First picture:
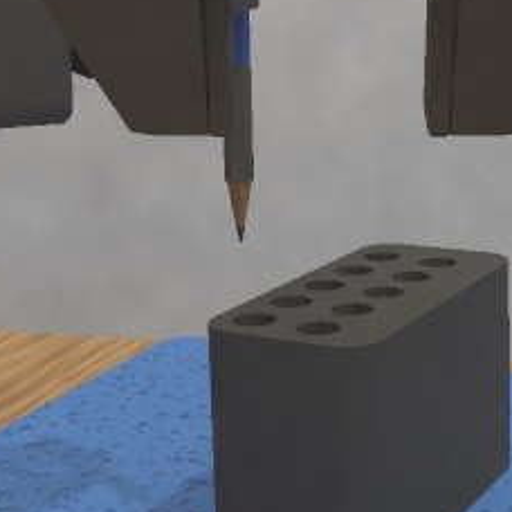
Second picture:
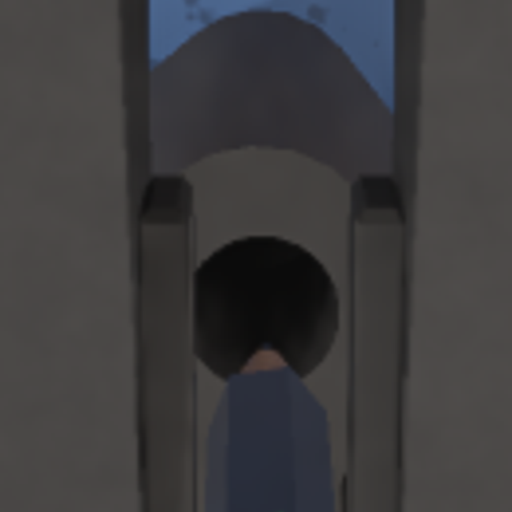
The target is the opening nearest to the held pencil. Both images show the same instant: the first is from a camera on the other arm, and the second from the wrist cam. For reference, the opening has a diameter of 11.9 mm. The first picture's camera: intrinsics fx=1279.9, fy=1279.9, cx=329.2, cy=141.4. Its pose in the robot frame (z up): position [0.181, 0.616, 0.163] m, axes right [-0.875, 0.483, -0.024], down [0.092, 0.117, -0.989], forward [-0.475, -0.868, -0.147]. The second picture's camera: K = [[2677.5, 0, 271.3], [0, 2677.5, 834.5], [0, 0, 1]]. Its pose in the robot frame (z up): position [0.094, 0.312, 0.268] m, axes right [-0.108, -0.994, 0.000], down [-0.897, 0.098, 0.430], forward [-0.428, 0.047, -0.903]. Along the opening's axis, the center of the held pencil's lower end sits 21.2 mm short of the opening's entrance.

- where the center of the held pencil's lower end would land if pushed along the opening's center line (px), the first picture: x=243, y=320
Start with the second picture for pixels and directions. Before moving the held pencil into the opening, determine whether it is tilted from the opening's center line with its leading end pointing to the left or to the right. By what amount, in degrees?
0°
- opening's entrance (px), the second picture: x=261, y=313
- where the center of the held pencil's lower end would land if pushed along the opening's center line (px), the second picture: x=266, y=274
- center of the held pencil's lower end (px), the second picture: x=266, y=349
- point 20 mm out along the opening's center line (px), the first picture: x=252, y=245
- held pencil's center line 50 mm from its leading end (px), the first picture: x=235, y=51
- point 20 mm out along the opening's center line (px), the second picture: x=260, y=387
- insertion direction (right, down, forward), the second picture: [0.00, -0.43, 0.90]
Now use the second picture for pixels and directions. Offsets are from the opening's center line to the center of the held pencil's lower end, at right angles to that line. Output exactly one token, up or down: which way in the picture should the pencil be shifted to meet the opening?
down
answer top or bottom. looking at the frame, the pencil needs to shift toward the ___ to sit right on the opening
bottom
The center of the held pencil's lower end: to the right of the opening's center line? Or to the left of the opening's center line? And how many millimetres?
0 mm
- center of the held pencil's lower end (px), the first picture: x=240, y=242
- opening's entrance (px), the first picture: x=254, y=319
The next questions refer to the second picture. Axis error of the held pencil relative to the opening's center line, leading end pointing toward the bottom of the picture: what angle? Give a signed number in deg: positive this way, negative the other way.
-1
